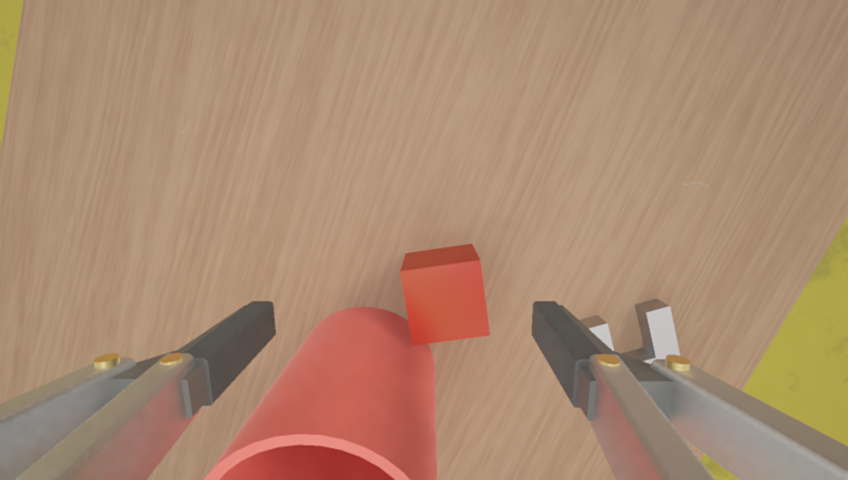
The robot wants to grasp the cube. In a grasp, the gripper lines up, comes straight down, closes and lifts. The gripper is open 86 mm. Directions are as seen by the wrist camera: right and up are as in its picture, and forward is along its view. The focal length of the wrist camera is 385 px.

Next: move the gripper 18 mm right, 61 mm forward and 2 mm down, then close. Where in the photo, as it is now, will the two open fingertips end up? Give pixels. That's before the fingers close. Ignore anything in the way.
(358, 297) and (532, 297)

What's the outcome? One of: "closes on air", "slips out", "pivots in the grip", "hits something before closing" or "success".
success

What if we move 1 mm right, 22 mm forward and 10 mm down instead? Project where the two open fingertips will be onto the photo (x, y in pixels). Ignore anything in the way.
(300, 333) and (519, 333)

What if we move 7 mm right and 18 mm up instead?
(296, 264) and (552, 263)

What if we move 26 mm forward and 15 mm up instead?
(299, 267) and (513, 266)

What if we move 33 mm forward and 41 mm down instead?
(305, 399) and (509, 400)

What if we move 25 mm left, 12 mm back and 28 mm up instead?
(178, 234) and (459, 233)

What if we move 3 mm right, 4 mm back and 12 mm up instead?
(279, 284) and (543, 284)

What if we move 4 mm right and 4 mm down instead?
(287, 331) and (543, 331)
